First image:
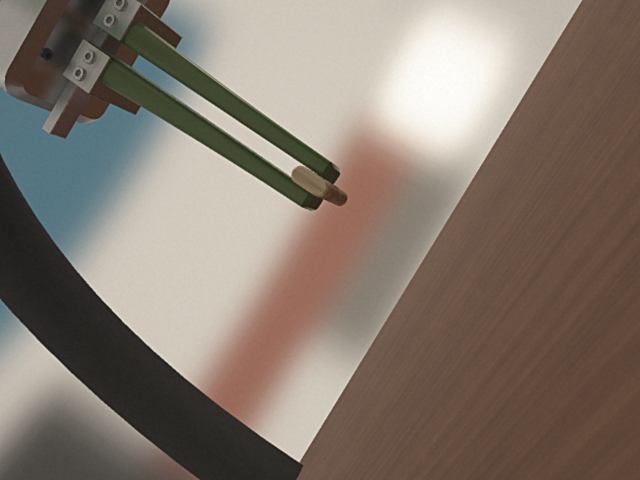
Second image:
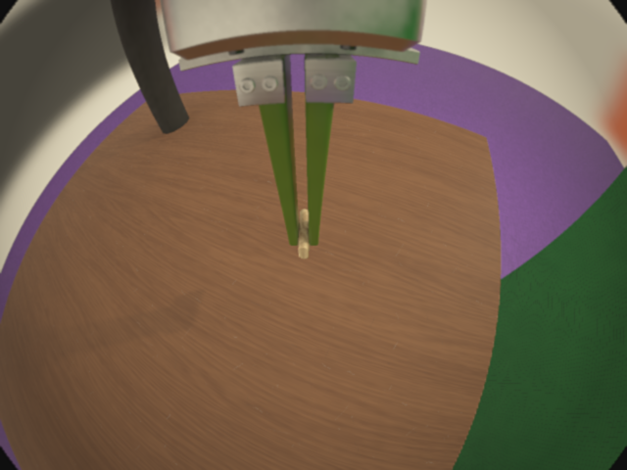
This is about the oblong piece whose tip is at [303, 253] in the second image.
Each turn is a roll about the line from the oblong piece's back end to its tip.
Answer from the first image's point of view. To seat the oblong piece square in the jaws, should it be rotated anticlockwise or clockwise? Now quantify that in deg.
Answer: clockwise, 1°
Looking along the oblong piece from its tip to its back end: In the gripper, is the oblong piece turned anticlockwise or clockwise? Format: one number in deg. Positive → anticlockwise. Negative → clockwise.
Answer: 1
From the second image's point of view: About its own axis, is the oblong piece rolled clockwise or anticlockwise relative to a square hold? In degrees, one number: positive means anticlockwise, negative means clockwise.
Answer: 1
